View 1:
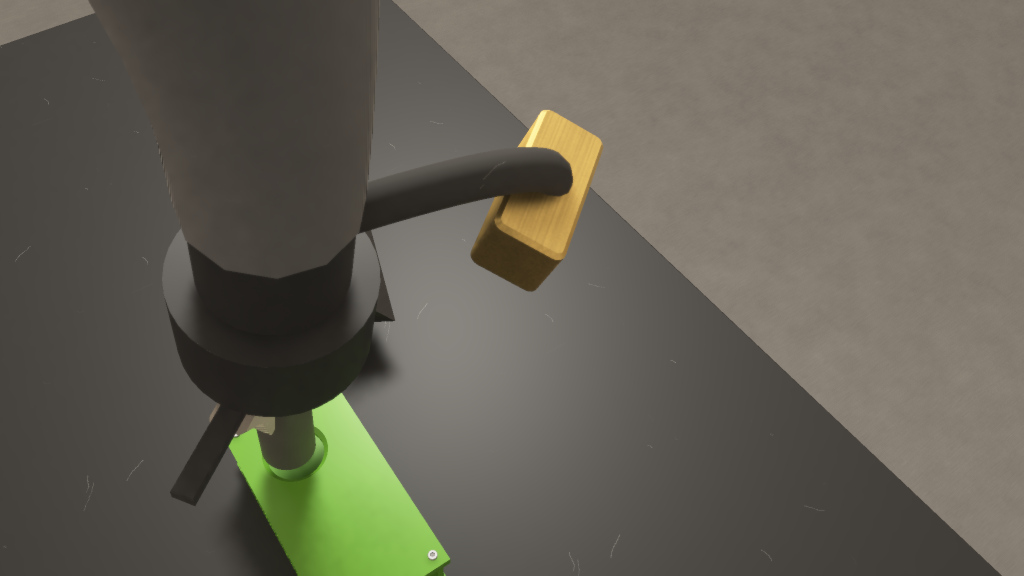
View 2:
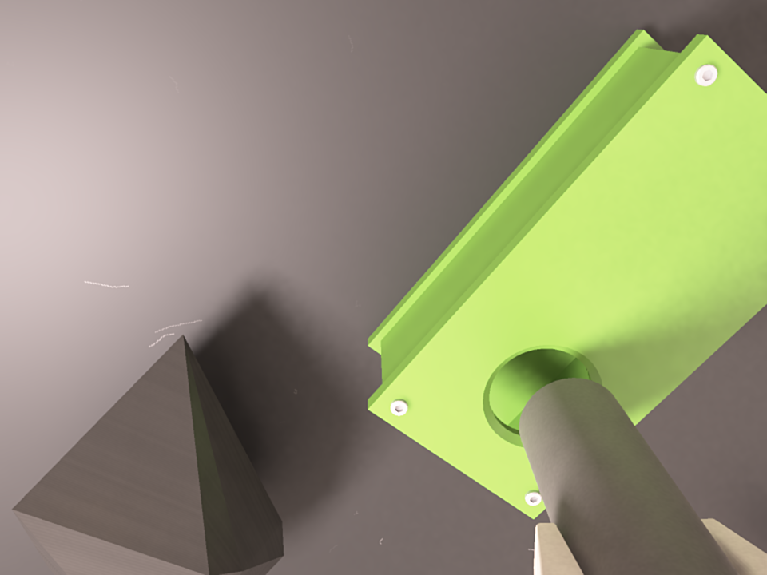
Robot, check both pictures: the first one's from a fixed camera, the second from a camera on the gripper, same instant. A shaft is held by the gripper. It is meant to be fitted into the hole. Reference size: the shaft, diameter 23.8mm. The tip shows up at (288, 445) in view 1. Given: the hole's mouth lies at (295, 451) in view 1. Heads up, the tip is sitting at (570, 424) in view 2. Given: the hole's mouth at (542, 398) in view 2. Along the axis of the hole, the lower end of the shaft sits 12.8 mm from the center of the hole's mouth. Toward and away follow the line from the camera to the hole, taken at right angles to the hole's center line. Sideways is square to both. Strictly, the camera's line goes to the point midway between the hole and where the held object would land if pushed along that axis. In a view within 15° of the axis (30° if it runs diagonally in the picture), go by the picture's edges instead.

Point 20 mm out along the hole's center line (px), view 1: (287, 431)
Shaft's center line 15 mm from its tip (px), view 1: (285, 429)
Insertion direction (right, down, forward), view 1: [-0.03, 0.60, 0.80]
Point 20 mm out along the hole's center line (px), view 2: (564, 446)
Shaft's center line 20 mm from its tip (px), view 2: (595, 472)
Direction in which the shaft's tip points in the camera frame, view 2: [0.01, -0.29, 0.96]
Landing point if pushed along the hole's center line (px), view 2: (556, 395)
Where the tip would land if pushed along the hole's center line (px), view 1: (293, 458)

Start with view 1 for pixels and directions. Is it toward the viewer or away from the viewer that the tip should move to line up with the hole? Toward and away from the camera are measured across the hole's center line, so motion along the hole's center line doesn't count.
Away

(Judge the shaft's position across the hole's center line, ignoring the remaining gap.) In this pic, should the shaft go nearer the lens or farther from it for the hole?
Farther

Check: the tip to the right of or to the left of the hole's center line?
Left

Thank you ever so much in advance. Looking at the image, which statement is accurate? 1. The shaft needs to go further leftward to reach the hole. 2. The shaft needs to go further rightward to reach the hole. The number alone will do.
2
